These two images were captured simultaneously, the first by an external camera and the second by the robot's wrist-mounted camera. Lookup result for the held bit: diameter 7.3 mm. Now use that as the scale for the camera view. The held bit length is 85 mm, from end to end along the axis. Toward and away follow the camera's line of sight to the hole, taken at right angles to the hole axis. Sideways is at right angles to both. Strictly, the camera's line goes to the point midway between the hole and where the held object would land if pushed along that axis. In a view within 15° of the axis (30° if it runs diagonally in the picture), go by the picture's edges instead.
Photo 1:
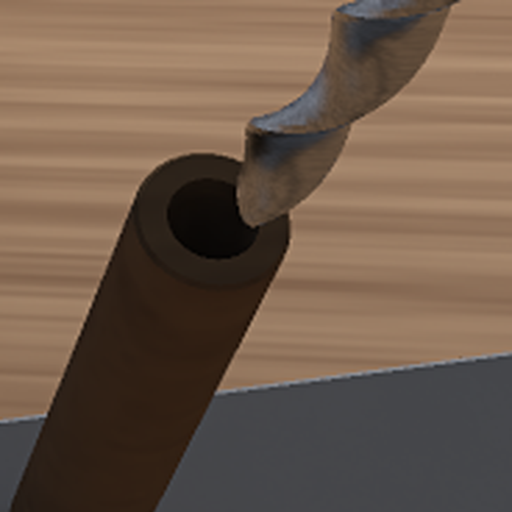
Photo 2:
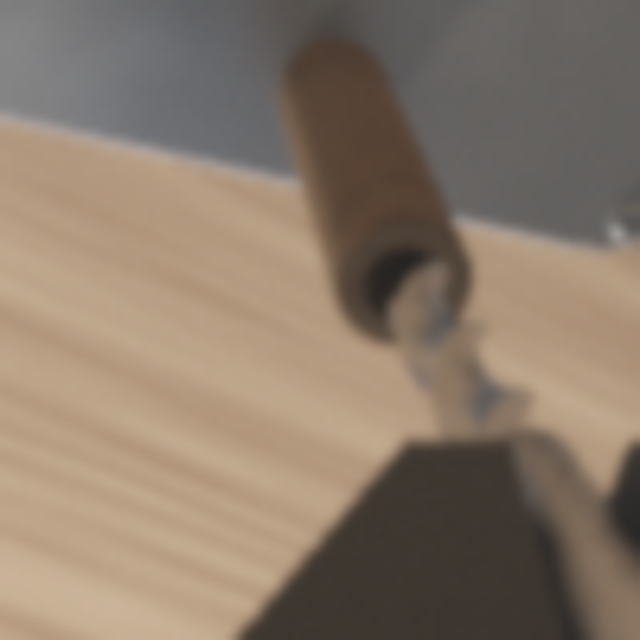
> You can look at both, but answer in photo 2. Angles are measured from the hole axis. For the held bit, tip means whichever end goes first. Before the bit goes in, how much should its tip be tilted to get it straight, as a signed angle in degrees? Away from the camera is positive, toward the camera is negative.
-9°
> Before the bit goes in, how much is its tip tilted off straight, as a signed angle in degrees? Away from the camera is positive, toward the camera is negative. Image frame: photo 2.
+9°
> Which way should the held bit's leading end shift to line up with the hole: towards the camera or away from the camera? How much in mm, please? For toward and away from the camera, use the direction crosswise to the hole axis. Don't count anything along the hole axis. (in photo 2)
2.4 mm away
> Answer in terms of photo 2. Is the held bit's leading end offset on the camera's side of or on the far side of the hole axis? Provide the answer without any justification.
camera's side
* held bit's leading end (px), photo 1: (257, 184)
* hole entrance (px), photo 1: (213, 218)
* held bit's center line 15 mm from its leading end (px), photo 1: (325, 101)
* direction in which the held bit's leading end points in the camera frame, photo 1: [-0.16, 0.25, 0.96]
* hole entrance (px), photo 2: (403, 284)
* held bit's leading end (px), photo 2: (417, 298)
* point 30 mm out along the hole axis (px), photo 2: (459, 436)
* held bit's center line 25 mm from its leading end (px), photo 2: (467, 381)
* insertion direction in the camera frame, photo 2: [0.01, -0.41, 0.91]
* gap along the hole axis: 8.7 mm
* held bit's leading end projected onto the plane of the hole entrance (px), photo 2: (402, 259)
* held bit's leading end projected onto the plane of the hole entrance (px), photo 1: (230, 242)
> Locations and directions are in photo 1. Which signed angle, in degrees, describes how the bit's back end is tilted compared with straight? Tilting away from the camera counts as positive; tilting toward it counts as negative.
-6°
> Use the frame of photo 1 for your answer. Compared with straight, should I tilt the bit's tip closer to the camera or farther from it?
Closer to the camera.
